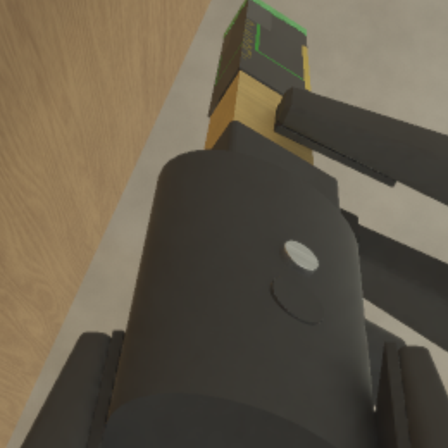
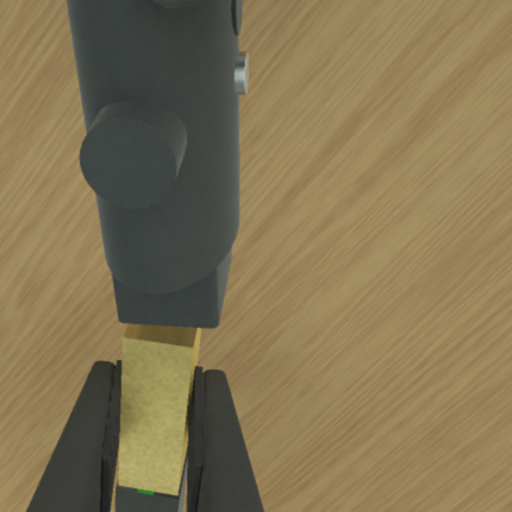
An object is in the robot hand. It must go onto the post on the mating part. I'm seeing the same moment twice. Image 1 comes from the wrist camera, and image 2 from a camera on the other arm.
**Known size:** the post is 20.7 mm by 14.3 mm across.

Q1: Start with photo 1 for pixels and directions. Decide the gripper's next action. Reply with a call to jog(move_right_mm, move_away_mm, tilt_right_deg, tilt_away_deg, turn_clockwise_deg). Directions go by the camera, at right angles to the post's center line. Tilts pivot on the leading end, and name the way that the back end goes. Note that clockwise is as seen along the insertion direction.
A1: jog(-1.2, 1.7, 0, -8, -1)
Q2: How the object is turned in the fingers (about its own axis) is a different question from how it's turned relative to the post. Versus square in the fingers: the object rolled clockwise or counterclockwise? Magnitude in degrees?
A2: 31° clockwise
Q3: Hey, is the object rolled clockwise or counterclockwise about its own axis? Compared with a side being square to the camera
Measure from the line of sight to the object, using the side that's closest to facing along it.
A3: Clockwise
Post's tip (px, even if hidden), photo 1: (256, 179)
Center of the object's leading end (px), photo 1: (261, 185)
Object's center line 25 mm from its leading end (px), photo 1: (258, 251)
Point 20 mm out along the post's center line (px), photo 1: (253, 216)
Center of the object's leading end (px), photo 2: (178, 286)
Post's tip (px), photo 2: (166, 313)
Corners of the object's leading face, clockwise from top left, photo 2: (143, 248), (233, 252), (218, 330), (116, 324)
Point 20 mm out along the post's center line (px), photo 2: (172, 230)
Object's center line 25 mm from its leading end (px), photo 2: (169, 177)
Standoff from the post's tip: 7.3 mm
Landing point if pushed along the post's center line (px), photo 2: (175, 315)
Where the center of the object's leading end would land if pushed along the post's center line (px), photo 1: (261, 172)
